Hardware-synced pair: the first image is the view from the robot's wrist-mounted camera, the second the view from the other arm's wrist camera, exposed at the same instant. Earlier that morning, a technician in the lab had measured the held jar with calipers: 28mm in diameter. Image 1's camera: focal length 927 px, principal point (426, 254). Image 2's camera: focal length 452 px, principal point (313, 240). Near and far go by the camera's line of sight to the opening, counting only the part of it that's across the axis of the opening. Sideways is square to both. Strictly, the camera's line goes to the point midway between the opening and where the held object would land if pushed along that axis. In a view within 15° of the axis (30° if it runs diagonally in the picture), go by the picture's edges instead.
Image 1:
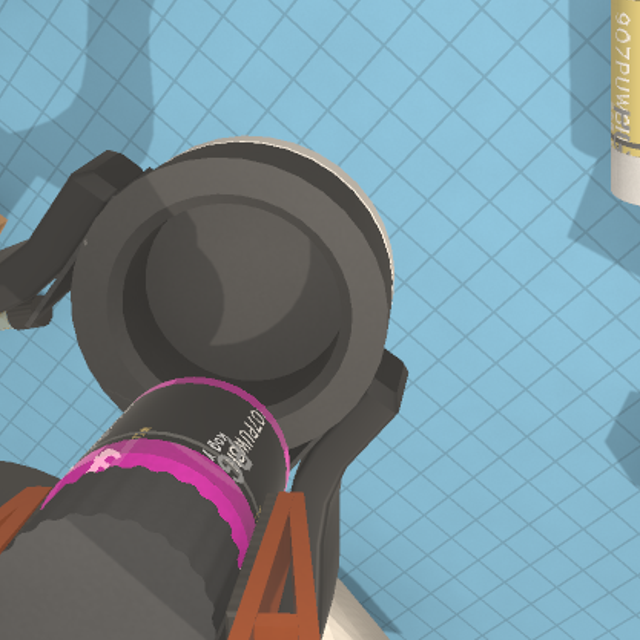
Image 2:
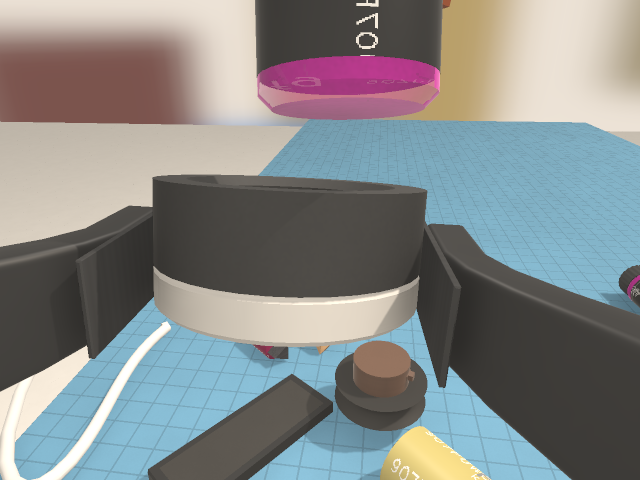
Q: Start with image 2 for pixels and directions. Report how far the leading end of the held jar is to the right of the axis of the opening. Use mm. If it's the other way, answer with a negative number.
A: 9.1

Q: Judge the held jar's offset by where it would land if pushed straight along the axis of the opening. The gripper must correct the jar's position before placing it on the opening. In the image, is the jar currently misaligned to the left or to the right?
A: To the right

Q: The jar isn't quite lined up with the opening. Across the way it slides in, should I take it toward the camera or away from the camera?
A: away

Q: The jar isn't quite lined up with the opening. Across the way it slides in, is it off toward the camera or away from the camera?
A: toward

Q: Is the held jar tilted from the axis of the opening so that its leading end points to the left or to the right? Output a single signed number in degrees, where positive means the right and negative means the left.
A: 3.2

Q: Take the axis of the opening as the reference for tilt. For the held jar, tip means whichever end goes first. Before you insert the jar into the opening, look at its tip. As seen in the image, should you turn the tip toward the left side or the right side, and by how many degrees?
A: The left side, 3.2 degrees

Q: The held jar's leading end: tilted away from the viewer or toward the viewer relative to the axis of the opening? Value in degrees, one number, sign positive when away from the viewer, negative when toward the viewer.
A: -1.9

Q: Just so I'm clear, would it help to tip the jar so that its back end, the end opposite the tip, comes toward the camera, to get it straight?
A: Yes

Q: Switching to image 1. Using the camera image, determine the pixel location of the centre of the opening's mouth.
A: (229, 314)

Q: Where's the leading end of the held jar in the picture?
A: (204, 455)

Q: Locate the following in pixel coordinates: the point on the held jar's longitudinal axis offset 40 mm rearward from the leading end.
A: (110, 602)

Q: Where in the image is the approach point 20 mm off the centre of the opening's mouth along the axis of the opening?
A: (199, 360)

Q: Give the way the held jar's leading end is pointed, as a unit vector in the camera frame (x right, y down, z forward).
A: [0.04, -0.22, 0.98]

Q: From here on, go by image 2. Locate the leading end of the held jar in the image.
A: (347, 110)

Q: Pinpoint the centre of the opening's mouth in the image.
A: (292, 182)

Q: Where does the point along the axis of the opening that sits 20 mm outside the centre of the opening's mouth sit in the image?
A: (296, 77)

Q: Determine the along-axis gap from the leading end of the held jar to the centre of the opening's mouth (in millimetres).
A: 12.5 mm

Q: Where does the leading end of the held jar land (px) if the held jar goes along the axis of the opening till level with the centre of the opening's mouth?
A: (342, 190)

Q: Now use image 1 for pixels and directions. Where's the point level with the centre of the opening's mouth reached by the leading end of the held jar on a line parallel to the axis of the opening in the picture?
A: (222, 420)

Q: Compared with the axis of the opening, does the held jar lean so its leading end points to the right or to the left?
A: right

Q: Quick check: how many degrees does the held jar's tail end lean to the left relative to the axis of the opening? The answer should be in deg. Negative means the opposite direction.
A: 3.0
